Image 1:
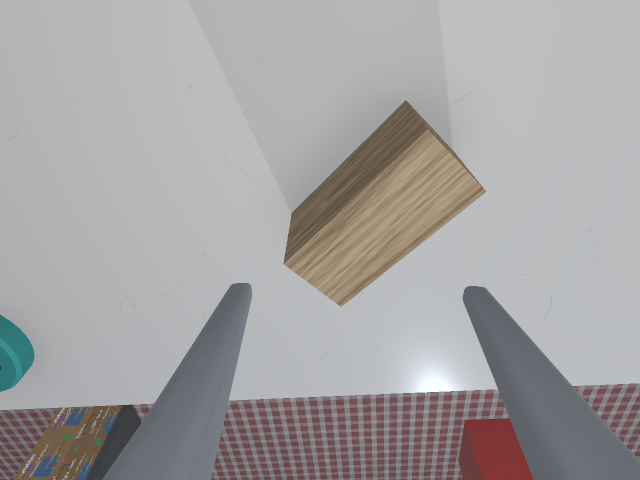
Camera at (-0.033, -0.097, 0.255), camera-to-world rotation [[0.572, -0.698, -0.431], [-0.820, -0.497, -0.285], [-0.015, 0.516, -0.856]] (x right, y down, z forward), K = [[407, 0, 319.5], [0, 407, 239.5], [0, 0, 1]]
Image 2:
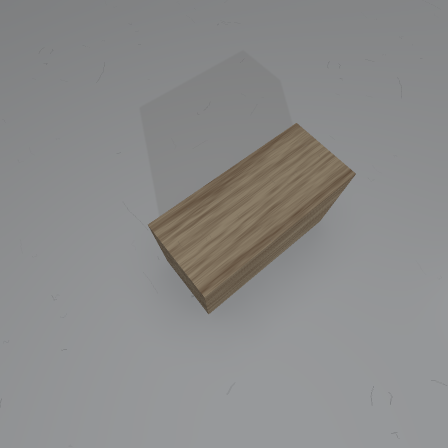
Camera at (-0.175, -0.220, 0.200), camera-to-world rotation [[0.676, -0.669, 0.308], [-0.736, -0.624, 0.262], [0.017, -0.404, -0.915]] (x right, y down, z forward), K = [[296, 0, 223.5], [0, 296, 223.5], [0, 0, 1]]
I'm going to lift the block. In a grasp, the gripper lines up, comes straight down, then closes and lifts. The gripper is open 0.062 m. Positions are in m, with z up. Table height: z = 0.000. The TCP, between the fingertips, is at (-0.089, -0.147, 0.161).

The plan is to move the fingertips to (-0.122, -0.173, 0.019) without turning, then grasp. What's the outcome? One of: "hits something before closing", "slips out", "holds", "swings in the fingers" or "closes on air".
hits something before closing

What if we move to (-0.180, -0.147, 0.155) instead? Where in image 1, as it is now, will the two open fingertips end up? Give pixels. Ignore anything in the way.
(141, 426) and (295, 429)

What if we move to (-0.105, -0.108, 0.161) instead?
(103, 263) and (321, 266)
